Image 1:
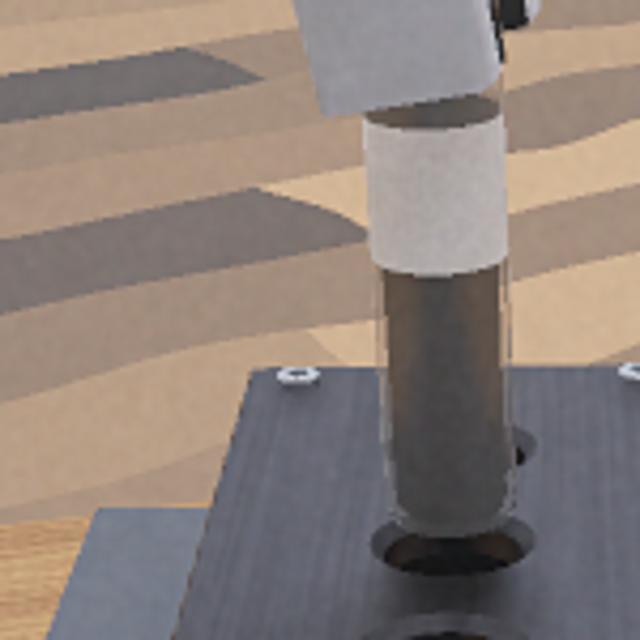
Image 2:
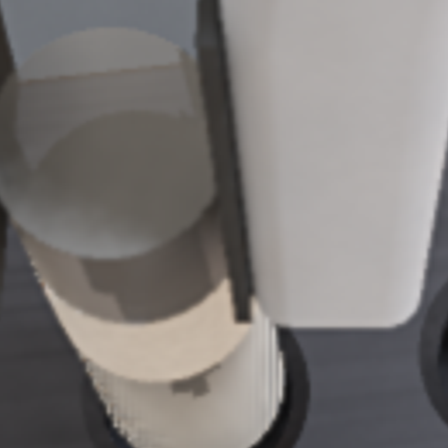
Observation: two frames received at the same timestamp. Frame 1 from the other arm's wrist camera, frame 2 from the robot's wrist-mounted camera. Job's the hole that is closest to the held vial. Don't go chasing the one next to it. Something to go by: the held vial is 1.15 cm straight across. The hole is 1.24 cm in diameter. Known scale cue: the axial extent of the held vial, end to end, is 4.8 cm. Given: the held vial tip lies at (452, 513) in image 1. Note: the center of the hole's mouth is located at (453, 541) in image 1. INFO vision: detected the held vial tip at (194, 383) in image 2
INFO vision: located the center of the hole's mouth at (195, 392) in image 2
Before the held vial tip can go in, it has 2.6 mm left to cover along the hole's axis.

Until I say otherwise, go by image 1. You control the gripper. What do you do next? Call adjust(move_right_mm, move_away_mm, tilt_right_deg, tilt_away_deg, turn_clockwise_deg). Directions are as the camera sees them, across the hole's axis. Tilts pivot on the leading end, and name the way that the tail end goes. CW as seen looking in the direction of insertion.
adjust(-0.1, -0.2, 0, 0, 0)
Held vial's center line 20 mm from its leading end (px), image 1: (441, 295)
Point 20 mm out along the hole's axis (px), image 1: (444, 325)
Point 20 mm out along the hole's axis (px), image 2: (167, 312)
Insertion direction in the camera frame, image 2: [-0.01, 0.22, 0.97]
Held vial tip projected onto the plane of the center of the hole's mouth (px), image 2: (198, 392)
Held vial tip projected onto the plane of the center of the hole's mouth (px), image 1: (453, 540)

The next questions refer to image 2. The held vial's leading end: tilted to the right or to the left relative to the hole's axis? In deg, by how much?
0 deg
